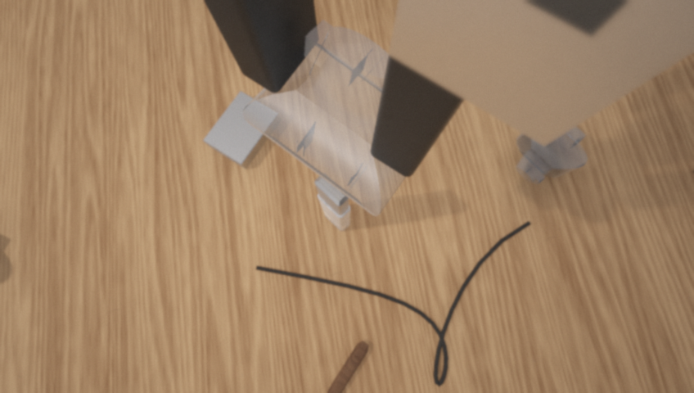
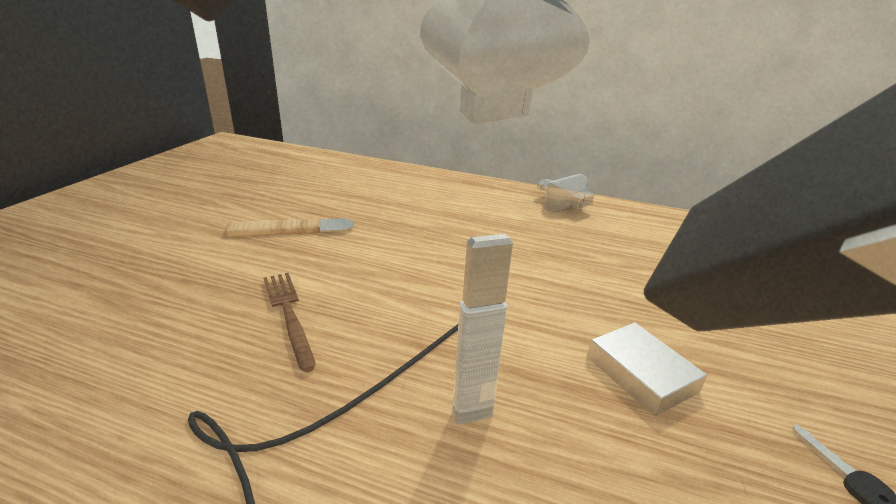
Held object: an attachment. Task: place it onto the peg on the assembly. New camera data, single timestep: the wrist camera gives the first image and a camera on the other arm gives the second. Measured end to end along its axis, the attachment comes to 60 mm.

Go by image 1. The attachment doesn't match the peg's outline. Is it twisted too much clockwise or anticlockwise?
anticlockwise
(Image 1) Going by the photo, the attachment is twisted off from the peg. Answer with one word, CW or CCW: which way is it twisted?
CCW
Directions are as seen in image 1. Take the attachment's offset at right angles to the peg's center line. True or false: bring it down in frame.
False
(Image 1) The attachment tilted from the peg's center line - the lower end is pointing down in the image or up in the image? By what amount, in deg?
Down, 6 degrees
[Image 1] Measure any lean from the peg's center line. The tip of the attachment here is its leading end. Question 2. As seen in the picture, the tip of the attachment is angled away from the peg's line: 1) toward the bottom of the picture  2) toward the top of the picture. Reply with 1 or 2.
1
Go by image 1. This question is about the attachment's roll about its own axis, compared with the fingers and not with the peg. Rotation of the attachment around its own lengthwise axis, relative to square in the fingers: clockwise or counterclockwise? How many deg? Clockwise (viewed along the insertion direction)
Clockwise, 2 degrees
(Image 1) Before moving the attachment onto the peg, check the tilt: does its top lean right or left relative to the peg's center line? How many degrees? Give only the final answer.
Right, 9 degrees
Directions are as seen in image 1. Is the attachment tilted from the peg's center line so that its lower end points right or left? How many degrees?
Left, 9 degrees
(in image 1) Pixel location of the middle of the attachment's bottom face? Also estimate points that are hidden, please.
(330, 162)
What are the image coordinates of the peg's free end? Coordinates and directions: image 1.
(331, 188)
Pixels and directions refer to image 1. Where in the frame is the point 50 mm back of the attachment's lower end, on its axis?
(354, 81)
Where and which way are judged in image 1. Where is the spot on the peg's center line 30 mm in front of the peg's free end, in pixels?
(328, 173)
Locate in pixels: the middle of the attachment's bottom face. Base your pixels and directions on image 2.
(494, 113)
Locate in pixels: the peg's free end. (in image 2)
(490, 237)
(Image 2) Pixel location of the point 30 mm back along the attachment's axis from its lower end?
(504, 30)
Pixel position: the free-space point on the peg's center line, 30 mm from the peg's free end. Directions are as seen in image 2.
(497, 173)
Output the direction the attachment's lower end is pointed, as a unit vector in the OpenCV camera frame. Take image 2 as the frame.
[-0.05, 0.75, 0.65]
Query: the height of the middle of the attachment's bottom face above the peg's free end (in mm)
54 mm
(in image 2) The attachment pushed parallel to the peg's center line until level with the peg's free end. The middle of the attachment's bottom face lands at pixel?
(482, 237)
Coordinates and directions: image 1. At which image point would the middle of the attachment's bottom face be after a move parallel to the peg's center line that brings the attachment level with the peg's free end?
(335, 193)
